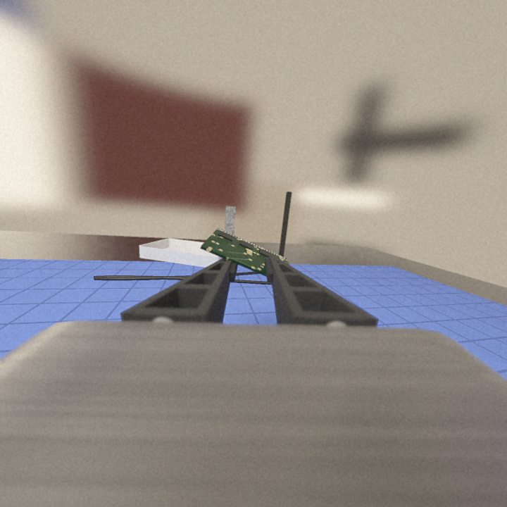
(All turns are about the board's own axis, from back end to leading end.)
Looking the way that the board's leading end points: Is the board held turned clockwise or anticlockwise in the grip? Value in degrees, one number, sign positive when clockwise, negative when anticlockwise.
23
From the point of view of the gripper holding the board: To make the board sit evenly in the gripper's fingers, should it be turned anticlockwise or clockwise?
anticlockwise
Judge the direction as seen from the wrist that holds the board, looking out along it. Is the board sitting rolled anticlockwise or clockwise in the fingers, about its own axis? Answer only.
clockwise
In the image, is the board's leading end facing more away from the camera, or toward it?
away
